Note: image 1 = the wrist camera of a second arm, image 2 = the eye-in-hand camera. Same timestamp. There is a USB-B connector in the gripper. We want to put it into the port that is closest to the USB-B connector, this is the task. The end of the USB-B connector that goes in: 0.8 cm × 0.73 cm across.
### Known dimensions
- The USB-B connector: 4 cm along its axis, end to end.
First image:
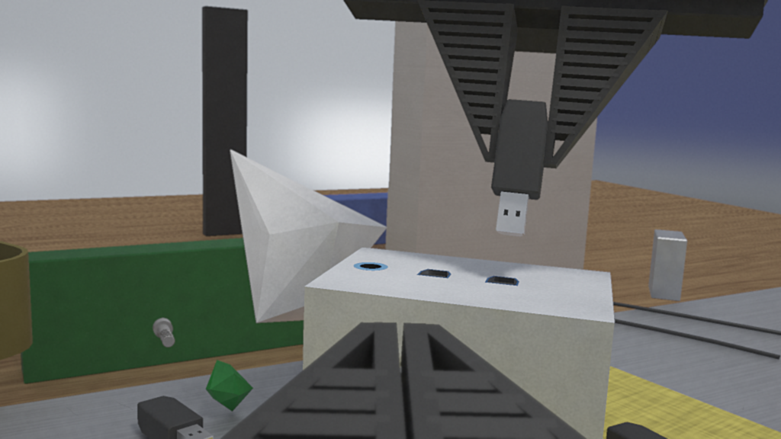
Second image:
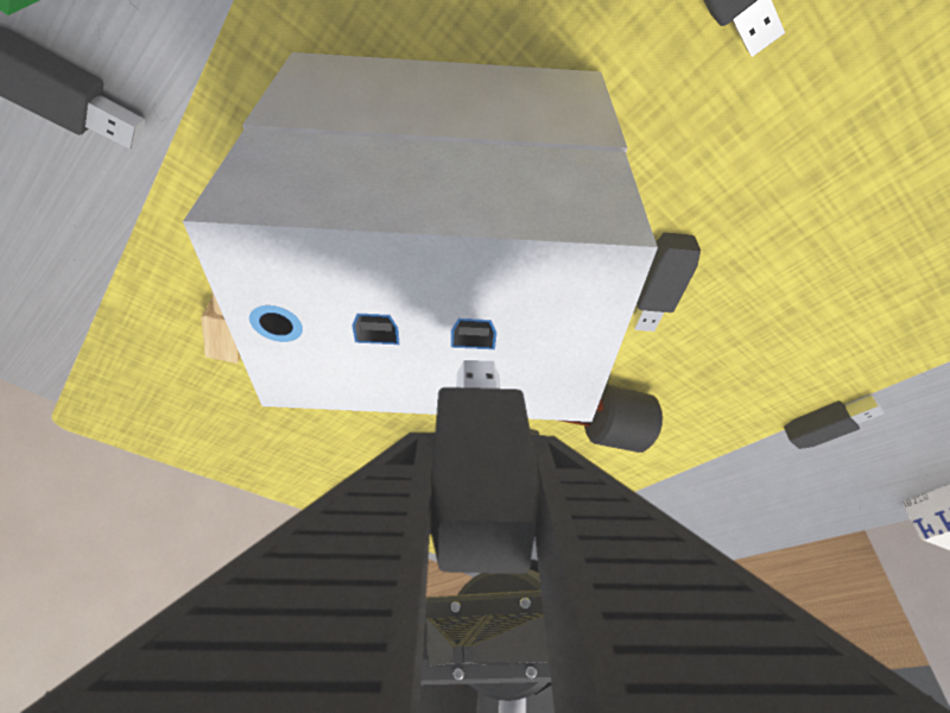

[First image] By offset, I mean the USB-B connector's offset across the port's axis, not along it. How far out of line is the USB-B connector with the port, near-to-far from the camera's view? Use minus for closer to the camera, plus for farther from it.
+2.8 mm

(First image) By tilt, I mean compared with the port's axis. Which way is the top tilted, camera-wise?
Away from the camera.

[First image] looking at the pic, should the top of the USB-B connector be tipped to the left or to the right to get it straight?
left

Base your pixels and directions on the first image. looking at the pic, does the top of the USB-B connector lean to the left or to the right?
right

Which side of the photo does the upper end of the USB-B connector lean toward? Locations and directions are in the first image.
The right.

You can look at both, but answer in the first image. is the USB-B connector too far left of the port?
no

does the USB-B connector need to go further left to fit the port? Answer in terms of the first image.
yes

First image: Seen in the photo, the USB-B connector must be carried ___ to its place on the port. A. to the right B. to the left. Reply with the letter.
B
